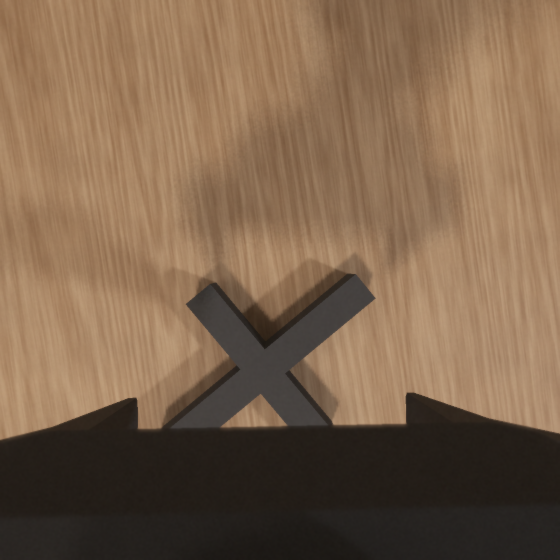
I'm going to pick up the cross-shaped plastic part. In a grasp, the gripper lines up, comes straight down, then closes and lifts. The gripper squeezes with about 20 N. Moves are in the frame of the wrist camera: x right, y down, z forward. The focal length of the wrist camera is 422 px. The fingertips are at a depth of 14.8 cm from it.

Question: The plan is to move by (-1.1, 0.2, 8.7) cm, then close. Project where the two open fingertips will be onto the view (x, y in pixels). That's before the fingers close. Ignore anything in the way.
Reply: (171, 371) and (339, 368)

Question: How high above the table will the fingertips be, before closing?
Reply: 2.1 cm

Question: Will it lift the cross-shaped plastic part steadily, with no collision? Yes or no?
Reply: Yes
